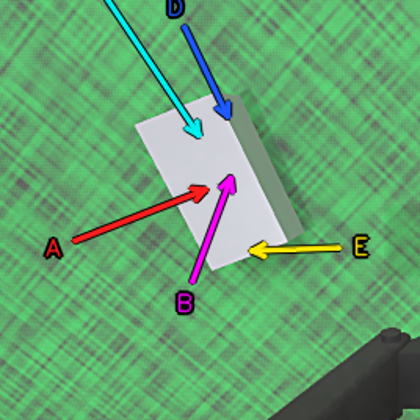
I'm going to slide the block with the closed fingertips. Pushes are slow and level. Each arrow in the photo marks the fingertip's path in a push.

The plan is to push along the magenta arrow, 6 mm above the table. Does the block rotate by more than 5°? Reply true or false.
true
